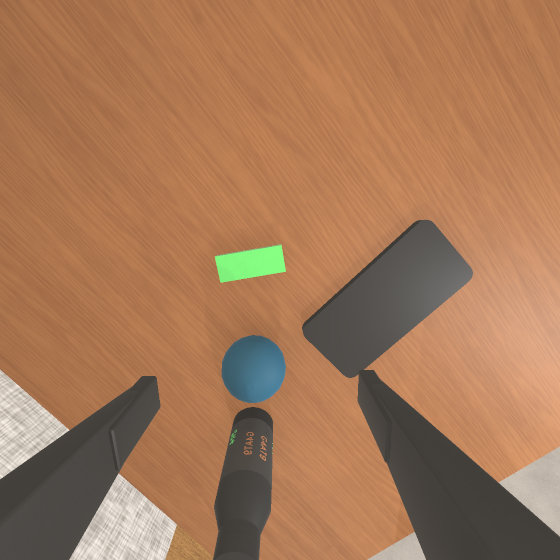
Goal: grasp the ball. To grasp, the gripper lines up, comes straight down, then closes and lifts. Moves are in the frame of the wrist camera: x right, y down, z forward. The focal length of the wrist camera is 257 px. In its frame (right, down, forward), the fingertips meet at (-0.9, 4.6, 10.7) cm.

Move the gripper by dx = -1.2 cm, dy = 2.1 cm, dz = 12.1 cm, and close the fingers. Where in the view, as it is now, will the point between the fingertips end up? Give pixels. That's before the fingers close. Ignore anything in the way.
(256, 354)

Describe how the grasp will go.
It's held firmly, and lifts cleanly.
